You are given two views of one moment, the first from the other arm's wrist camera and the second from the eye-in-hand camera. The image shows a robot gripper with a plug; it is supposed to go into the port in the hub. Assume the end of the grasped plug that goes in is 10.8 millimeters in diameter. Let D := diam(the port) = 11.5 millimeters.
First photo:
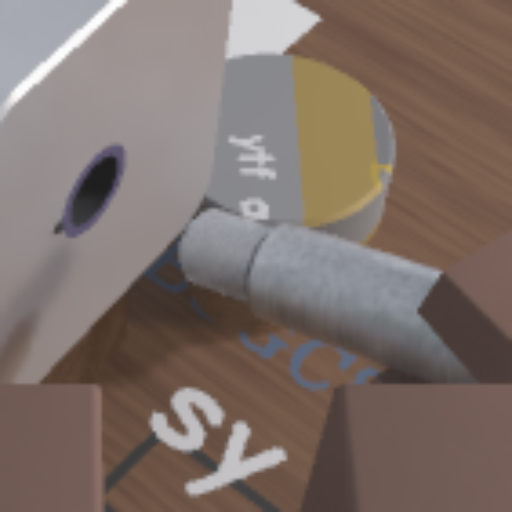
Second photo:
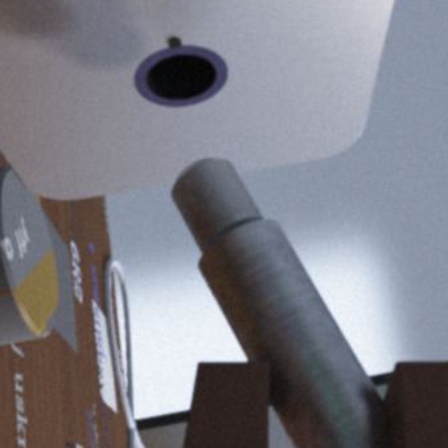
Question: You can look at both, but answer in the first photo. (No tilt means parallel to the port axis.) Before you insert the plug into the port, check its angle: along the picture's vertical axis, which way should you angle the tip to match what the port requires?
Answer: Up
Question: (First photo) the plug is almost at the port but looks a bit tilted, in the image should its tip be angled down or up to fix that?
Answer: its tip should be angled up.
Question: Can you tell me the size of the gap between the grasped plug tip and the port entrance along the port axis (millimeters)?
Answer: 16.9
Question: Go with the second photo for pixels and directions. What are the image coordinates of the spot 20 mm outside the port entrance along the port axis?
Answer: x=200, y=187
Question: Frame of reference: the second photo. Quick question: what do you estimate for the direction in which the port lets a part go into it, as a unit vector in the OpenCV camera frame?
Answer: [-0.18, -0.93, 0.30]
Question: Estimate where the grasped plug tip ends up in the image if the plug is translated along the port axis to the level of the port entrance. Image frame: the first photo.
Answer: x=99, y=185
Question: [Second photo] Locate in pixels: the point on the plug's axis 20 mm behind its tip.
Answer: x=257, y=280
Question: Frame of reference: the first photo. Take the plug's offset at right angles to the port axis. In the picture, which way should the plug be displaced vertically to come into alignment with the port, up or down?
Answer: Down
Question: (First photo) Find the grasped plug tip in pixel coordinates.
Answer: x=195, y=242
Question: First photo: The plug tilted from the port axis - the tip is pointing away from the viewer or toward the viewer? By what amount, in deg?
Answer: 15 degrees away
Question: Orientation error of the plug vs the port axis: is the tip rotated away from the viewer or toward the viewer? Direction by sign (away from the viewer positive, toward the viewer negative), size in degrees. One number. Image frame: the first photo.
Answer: 15
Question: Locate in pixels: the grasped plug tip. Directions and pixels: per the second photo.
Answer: x=198, y=174
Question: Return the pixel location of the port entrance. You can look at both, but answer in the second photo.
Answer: x=181, y=78
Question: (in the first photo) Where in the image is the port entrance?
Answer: x=94, y=191
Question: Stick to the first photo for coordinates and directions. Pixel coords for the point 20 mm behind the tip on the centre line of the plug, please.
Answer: x=314, y=284
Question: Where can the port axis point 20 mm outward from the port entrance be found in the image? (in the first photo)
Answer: x=208, y=259
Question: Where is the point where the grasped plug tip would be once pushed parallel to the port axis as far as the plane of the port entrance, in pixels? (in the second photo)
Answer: x=182, y=83
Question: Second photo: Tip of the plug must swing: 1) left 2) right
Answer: 2
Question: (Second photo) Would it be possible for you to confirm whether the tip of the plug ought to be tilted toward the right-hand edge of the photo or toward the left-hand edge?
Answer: It ought to be tilted toward the right-hand edge.
